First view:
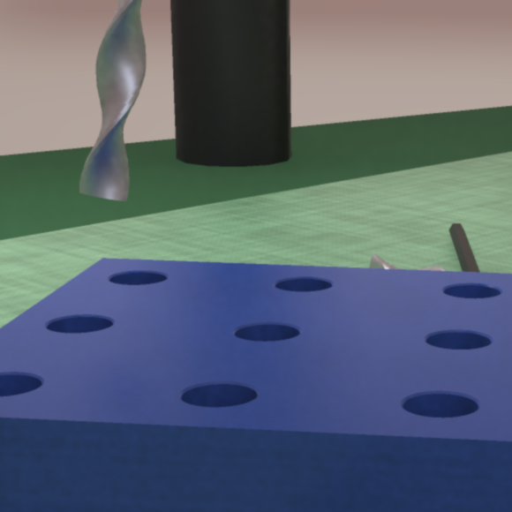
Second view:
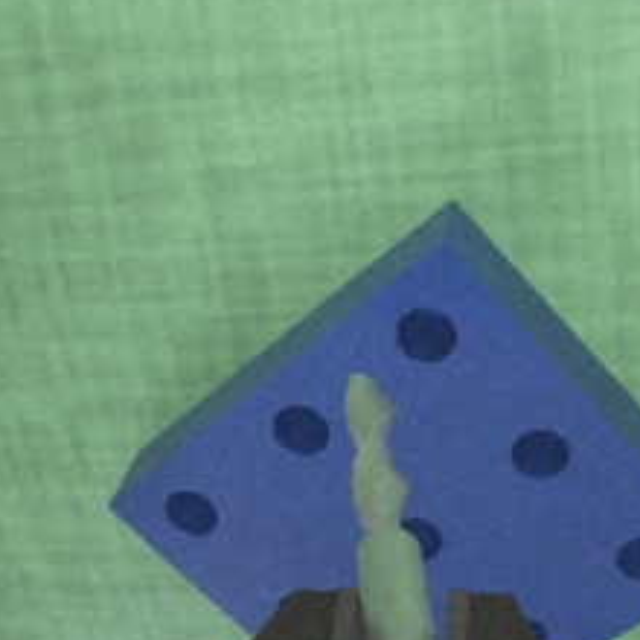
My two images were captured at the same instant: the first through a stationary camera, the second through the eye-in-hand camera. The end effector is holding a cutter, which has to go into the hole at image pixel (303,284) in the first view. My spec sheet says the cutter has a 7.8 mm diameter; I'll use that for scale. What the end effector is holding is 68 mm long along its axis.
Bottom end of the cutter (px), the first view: (102, 196)
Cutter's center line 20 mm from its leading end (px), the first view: (119, 74)
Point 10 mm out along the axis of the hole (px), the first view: (302, 226)
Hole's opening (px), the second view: (540, 455)
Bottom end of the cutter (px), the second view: (370, 391)
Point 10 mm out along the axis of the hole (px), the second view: (540, 488)
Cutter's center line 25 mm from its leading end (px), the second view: (381, 489)
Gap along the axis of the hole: 15.1 mm
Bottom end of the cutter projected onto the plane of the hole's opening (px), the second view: (383, 345)
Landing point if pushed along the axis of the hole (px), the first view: (107, 286)

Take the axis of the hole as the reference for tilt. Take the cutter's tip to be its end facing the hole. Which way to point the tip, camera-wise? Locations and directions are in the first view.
Away from the camera.
